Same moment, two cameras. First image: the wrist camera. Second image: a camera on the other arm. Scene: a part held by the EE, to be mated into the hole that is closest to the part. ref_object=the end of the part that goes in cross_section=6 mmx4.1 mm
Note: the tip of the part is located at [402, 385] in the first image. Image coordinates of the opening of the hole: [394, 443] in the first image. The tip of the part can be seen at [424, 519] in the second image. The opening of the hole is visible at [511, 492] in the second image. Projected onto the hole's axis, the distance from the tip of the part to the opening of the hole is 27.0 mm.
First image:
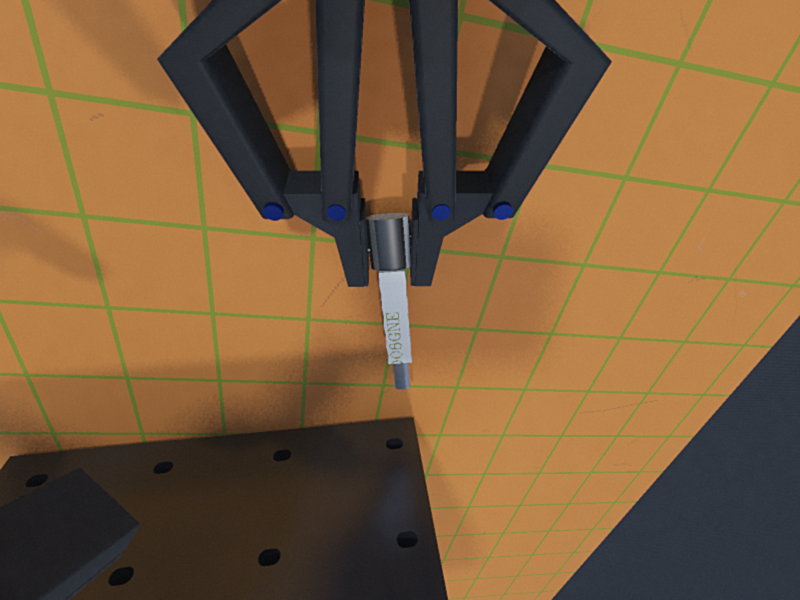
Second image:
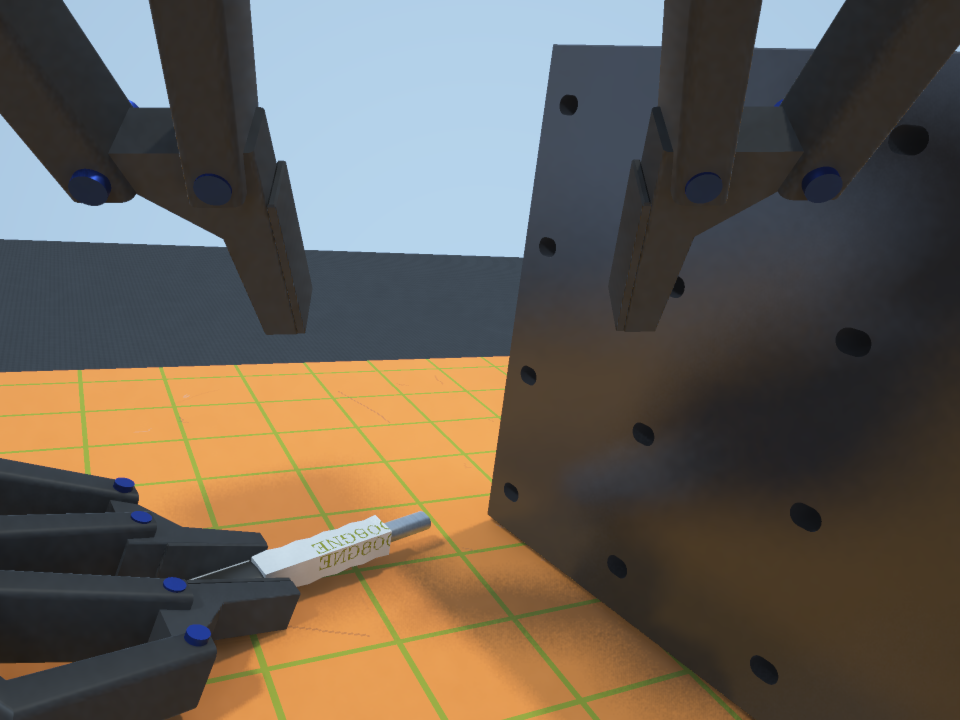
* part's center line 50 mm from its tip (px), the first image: [391, 264]
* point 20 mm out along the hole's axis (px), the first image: [394, 409]
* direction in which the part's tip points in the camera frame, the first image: [0.07, 0.84, 0.53]
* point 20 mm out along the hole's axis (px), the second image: [454, 505]
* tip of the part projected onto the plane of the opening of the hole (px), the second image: [501, 501]
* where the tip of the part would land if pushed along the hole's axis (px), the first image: [401, 432]

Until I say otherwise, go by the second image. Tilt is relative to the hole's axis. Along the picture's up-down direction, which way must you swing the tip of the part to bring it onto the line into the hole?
Downward

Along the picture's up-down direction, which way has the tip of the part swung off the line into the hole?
Upward

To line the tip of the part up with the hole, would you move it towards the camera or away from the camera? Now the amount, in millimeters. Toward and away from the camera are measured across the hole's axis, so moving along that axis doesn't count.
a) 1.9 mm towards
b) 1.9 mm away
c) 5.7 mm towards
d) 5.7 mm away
c

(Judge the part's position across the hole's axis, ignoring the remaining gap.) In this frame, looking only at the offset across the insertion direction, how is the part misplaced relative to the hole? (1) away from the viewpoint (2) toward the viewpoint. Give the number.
1

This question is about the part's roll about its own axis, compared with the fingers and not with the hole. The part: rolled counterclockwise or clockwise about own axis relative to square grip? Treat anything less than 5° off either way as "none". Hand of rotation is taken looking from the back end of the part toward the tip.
none

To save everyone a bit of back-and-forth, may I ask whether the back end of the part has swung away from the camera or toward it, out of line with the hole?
Toward

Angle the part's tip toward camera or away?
toward

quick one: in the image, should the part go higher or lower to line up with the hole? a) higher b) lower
a

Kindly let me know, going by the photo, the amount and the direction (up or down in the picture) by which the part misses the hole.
Down, 2.0 mm

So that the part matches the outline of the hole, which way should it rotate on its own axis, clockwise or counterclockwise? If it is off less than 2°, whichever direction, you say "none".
counterclockwise

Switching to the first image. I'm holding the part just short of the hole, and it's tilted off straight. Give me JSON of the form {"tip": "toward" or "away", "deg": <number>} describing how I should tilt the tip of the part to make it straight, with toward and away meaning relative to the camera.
{"tip": "away", "deg": 2}

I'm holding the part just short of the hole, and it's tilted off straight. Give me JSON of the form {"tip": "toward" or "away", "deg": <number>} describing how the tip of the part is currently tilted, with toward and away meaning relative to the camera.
{"tip": "toward", "deg": 2}
